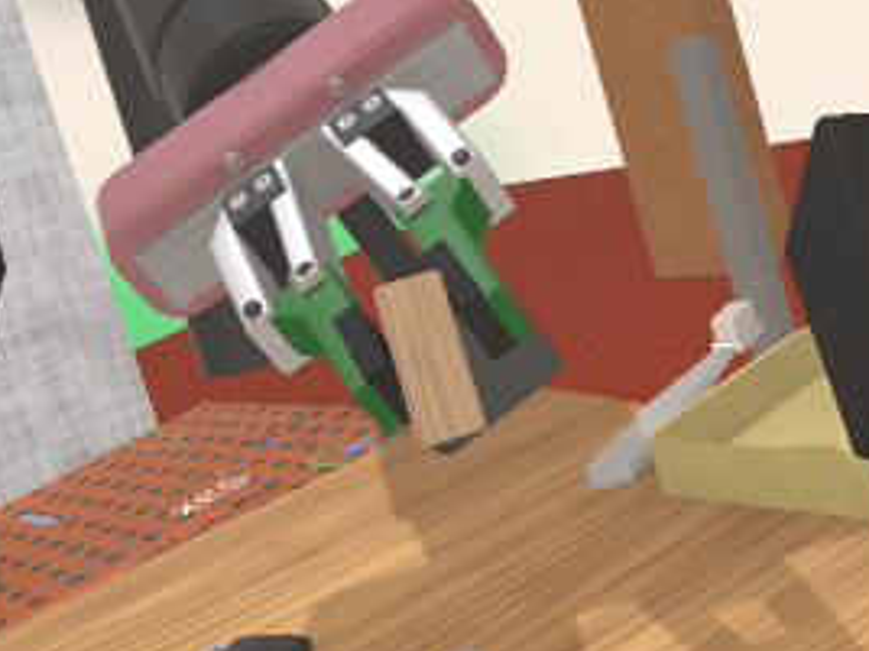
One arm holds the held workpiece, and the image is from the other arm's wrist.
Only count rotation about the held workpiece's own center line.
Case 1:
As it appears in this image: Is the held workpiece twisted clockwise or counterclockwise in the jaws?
clockwise

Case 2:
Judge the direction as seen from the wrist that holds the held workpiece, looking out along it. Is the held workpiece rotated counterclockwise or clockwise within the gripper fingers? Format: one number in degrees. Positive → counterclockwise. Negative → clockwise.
19.2

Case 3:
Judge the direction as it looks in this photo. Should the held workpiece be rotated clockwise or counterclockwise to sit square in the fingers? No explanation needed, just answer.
counterclockwise
